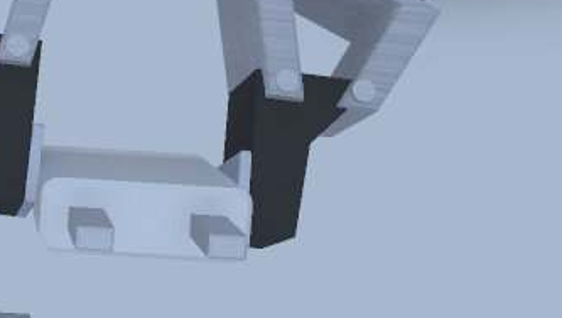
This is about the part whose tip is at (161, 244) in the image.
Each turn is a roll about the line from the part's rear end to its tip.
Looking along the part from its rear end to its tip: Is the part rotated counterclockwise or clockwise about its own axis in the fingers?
clockwise
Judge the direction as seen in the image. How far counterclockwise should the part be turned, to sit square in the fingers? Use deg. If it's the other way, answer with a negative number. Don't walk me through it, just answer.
-4
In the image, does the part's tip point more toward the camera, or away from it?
toward
